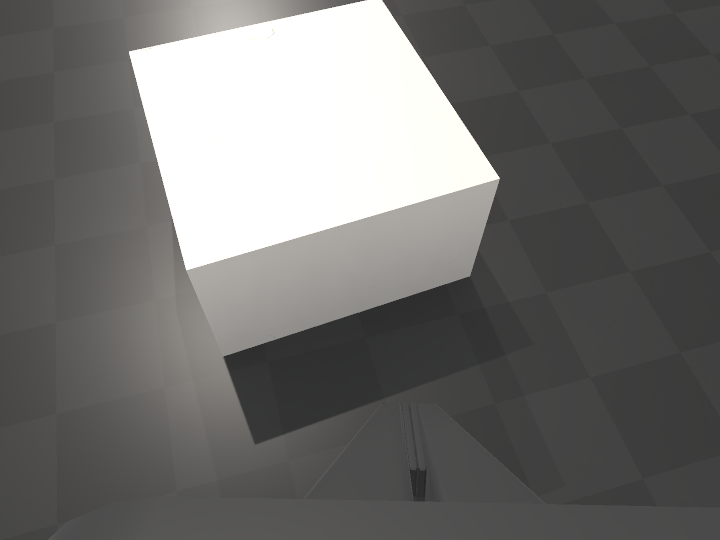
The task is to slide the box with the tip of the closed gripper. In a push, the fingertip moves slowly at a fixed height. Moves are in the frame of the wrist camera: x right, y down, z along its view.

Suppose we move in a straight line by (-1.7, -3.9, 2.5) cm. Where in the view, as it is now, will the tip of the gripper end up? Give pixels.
(328, 226)

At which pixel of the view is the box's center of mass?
(305, 167)

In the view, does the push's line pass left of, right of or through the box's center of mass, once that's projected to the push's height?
Through it

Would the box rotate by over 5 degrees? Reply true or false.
false
